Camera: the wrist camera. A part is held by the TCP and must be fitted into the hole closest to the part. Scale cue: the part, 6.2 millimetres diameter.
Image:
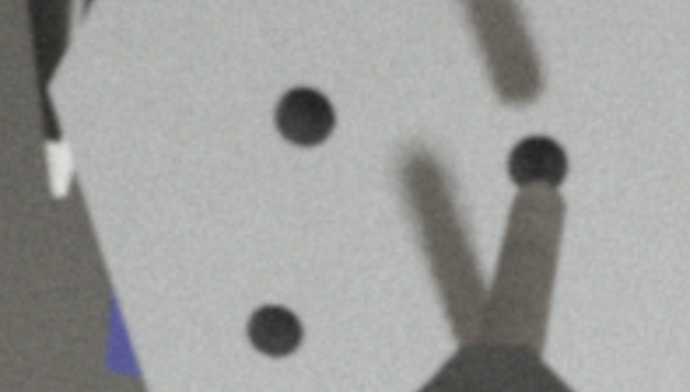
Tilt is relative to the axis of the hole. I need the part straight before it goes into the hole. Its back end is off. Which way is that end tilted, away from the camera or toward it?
Away from the camera.
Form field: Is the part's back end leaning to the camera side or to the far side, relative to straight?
The back end leans 2.8° to the far side.
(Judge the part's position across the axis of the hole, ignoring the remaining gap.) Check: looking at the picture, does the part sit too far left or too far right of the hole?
Too far right
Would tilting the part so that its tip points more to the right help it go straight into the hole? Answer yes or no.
no
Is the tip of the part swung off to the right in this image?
Yes.
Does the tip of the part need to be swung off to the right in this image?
No.
